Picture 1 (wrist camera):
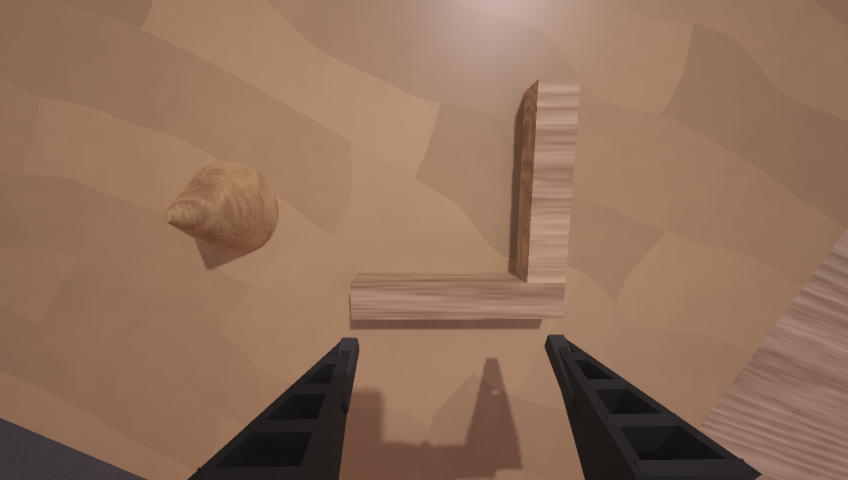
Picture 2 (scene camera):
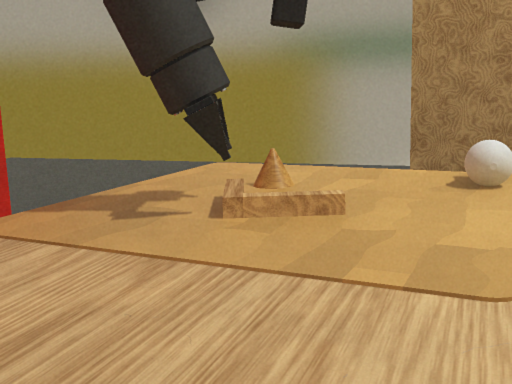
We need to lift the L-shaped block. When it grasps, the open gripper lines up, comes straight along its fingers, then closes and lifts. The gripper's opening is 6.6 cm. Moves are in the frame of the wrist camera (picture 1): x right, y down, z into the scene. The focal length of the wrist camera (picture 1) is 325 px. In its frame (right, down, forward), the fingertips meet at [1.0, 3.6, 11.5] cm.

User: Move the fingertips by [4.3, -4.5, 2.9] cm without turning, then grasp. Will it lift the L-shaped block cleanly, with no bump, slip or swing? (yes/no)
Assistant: yes

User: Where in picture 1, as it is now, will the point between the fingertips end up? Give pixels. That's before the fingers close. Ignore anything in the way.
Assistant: [543, 219]

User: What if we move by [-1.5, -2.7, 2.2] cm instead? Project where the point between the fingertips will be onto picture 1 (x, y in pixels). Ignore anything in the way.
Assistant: [412, 261]

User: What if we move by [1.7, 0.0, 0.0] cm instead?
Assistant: [501, 341]

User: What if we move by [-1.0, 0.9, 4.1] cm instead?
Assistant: [423, 334]

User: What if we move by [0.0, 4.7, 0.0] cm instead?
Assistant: [452, 475]
